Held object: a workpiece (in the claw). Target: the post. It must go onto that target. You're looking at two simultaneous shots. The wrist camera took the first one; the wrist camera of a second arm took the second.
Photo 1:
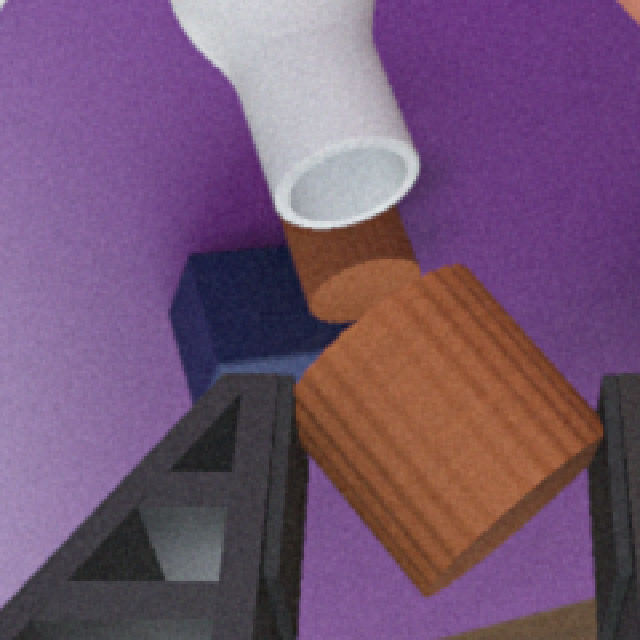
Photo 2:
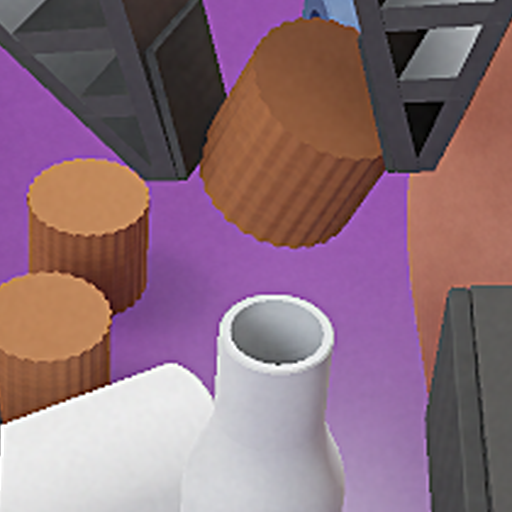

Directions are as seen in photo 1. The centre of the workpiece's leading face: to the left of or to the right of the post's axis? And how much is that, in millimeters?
left, 2.4 mm

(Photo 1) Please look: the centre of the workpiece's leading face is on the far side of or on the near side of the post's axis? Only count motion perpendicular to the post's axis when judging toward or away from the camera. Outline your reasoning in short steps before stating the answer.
Photo 1: leading end at [377, 345], post at [348, 185]
Photo 2: leading end at [276, 178], post at [276, 331]
Let g be the gap along the axis, d the offset away from photo 1's camera, and s the offset to the right in photo 1
s ≈ -2.4 mm
In photo 1 it looks 13.4 mm out along the axis: 0.85 g + 0.53 d + 0.01 s = 13.4
In photo 2 it looks 18.3 mm out along the axis: 0.73 g - 0.68 d - 0.09 s = 18.3
Solving: g = 19.4 mm, d = -5.8 mm
Final answer: near side

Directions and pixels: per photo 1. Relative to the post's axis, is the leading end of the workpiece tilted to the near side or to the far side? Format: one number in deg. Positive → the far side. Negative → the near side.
-10
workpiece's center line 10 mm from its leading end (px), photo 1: [453, 435]
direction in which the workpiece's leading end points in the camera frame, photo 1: [-0.65, -0.72, 0.25]
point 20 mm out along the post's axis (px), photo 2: [287, 207]
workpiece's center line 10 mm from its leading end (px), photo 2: [307, 130]
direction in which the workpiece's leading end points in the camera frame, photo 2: [-0.36, 0.59, 0.72]
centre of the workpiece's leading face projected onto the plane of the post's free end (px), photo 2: [266, 297]
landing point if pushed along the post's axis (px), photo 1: [313, 162]
